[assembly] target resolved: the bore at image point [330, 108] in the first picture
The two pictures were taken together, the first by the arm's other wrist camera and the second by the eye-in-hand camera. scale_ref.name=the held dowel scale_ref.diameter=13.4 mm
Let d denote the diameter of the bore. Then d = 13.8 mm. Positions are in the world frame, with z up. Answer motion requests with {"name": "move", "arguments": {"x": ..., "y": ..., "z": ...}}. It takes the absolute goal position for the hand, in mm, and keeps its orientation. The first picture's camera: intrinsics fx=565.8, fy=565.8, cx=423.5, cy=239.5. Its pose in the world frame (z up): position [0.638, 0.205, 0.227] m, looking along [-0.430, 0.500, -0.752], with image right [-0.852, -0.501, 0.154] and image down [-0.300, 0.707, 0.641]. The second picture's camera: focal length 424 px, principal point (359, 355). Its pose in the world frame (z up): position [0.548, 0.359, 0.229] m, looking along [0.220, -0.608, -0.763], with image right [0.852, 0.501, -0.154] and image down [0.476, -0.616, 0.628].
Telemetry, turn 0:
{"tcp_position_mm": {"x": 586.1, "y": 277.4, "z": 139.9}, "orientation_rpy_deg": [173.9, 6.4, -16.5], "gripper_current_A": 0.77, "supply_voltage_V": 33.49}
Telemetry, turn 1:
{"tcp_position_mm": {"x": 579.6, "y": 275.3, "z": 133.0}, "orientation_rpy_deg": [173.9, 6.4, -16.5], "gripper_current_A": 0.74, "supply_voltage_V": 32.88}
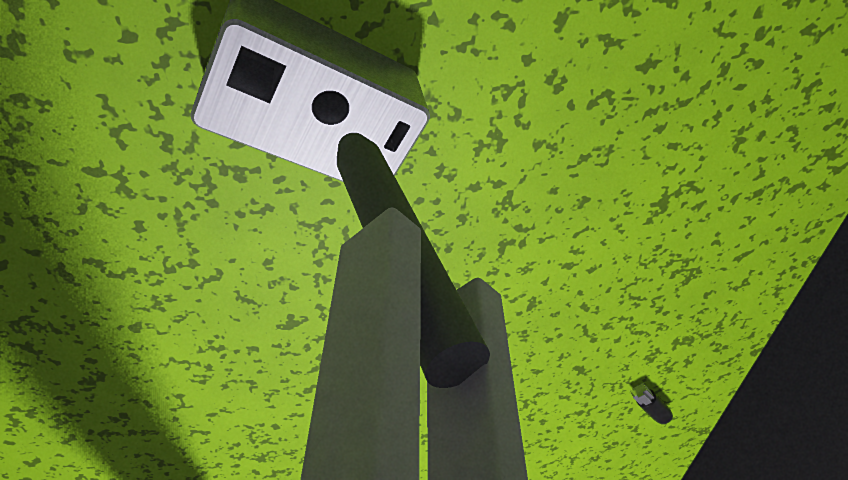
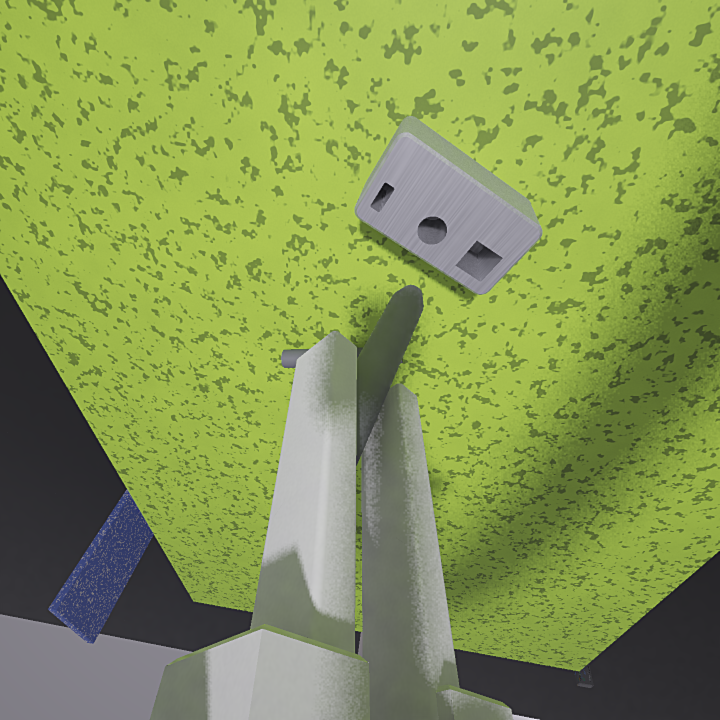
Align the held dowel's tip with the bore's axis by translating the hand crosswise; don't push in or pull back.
{"name": "move", "arguments": {"x": 580.3, "y": 286.4, "z": 133.0}}
